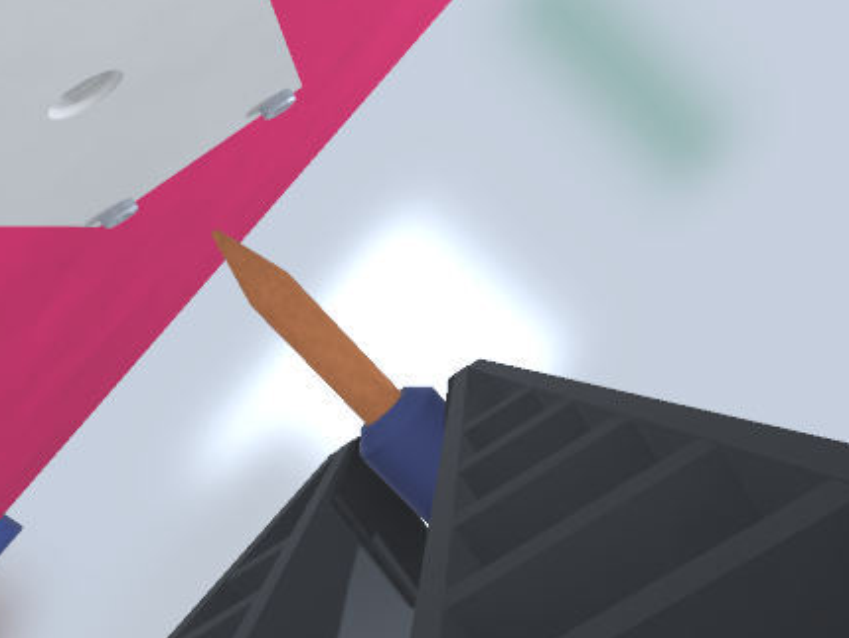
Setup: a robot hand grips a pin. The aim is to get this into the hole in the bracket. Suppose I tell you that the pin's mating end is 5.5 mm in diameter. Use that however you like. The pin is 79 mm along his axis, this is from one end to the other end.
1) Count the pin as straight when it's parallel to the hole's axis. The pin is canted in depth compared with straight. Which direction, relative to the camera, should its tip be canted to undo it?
Toward the camera
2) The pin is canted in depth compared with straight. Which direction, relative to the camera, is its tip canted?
Away from the camera
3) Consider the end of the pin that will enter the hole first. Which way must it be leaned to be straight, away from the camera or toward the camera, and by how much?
Toward the camera, 3°
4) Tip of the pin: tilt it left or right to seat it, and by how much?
Right by 7°
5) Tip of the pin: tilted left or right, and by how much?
Left by 7°
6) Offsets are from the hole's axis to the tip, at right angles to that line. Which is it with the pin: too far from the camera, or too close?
Too far from the camera, 2 mm.
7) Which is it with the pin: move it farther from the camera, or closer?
Move it closer to the camera, 2 mm.
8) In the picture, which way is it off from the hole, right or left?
right
